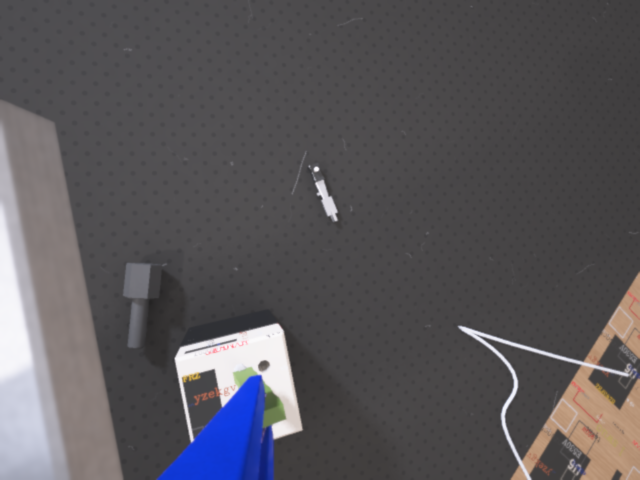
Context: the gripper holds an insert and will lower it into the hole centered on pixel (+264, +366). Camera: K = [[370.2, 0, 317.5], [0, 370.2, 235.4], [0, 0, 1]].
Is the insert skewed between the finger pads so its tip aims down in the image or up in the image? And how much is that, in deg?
5° down

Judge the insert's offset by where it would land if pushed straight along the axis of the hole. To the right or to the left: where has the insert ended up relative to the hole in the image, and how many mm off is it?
To the left, 11.5 mm

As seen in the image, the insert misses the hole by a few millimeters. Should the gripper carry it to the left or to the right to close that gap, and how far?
To the right, 11.5 mm

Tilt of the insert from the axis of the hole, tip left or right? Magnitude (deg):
7° left

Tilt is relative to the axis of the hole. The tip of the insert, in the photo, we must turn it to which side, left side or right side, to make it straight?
right

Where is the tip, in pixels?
(240, 369)

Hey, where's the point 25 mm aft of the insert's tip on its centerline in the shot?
(247, 381)

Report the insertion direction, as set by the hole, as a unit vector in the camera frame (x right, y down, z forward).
[-0.24, 0.05, 0.97]

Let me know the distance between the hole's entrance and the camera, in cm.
19.7 cm

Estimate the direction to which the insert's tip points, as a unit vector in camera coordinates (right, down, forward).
[-0.33, 0.15, 0.93]

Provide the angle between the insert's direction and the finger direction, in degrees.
21

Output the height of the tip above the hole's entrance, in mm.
2.5

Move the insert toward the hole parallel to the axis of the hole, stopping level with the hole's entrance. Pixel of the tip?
(239, 368)

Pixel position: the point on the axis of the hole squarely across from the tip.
(264, 367)
